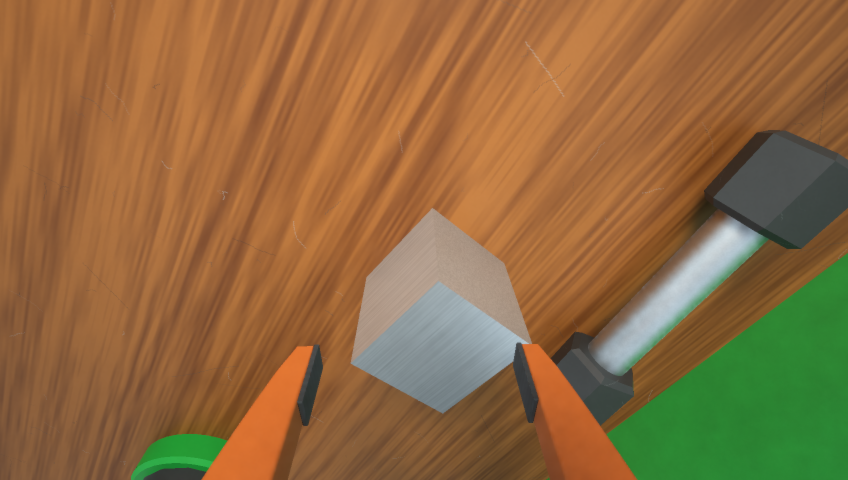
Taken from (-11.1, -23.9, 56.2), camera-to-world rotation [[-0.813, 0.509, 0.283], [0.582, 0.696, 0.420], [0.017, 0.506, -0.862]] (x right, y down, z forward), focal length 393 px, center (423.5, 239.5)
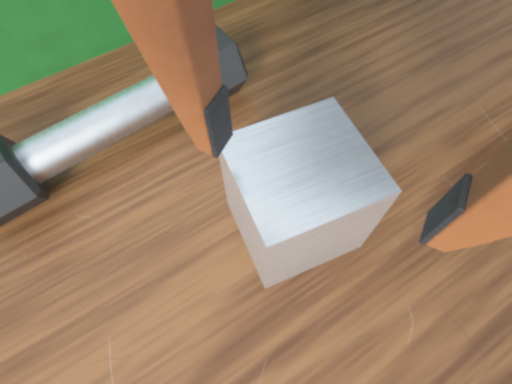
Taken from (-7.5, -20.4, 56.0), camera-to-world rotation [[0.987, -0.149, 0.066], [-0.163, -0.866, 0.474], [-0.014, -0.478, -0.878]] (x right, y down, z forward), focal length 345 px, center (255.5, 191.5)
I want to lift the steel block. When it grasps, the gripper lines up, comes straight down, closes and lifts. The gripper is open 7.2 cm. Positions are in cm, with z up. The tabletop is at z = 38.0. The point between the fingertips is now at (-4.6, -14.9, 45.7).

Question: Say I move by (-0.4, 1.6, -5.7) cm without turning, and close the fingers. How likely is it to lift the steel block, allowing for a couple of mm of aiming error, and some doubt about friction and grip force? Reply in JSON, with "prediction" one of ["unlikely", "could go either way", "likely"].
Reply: {"prediction": "unlikely"}

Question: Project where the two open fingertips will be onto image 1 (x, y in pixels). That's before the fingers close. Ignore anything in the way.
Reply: (373, 284) and (513, 283)

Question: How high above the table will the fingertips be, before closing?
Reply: 1.9 cm
